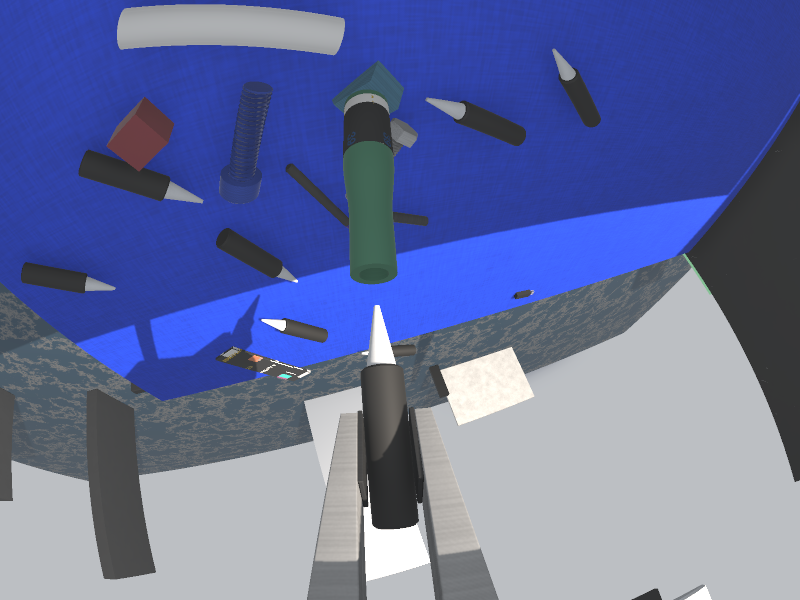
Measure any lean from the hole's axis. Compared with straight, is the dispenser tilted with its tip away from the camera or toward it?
It's tilted with its tip away from the camera.
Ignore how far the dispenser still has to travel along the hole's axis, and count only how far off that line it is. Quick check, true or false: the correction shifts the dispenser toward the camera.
True
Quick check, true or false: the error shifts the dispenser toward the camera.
False
